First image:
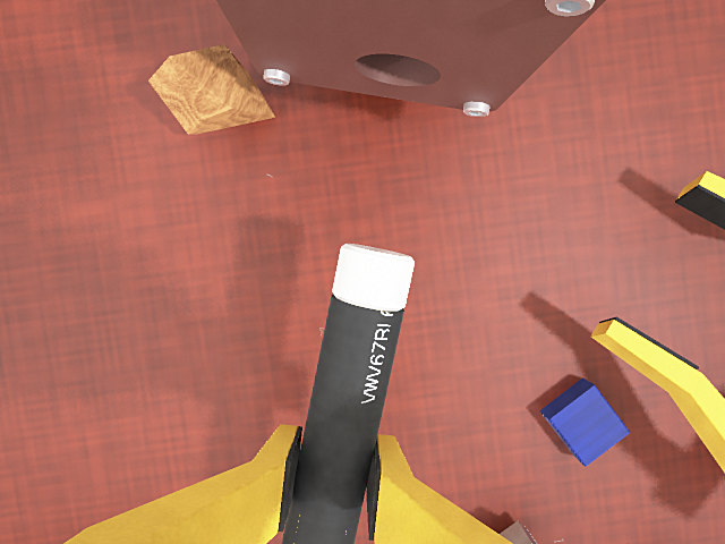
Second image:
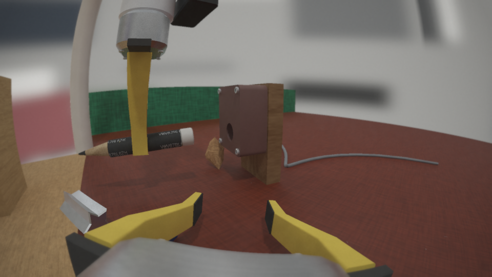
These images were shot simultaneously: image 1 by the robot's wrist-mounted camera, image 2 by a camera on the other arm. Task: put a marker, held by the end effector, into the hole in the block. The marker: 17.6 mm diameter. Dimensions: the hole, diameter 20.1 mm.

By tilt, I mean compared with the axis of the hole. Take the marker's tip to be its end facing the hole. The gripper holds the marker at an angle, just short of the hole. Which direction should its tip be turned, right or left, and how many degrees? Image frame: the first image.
Left, 3.0 degrees
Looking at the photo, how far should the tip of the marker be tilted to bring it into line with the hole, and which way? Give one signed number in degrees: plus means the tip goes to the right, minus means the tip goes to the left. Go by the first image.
-3.0°
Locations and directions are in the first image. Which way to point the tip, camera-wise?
Away from the camera.
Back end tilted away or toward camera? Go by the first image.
away
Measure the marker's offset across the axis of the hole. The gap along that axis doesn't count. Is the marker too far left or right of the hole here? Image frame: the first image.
right
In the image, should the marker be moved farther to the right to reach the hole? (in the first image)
No
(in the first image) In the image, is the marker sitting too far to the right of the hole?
Yes
